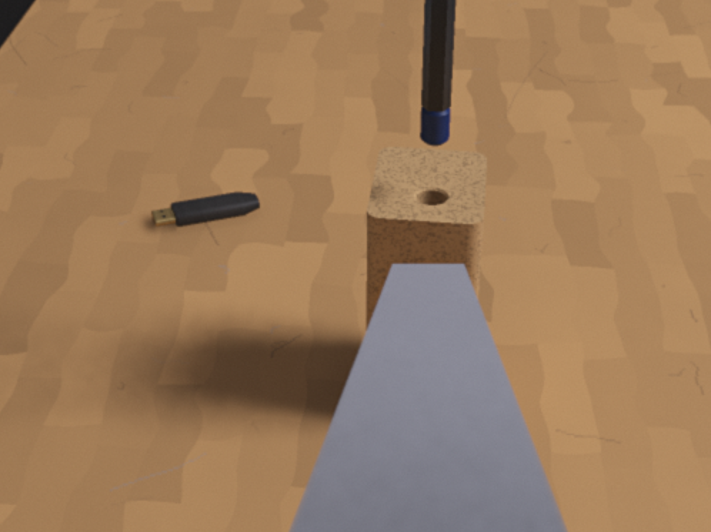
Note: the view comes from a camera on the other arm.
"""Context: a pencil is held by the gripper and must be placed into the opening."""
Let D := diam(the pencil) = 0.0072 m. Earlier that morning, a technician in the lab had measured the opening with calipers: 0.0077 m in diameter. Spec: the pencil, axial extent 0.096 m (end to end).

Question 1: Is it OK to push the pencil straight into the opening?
Yes. It's lined up and straight, so slide it straight in.
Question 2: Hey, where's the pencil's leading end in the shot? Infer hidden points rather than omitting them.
[434, 140]
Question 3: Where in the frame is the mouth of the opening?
[431, 196]
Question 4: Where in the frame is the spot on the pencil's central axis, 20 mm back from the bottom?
[437, 65]
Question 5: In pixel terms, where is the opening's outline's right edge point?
[446, 196]
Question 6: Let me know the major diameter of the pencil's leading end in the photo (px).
21
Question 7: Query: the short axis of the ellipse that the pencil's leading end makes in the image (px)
10
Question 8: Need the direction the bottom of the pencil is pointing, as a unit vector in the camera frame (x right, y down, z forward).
[-0.03, 0.83, 0.56]
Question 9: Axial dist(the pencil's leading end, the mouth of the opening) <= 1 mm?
no
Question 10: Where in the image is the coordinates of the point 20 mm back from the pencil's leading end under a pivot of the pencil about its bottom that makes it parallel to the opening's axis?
[437, 65]
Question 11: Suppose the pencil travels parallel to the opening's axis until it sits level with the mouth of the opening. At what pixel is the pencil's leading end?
[432, 195]
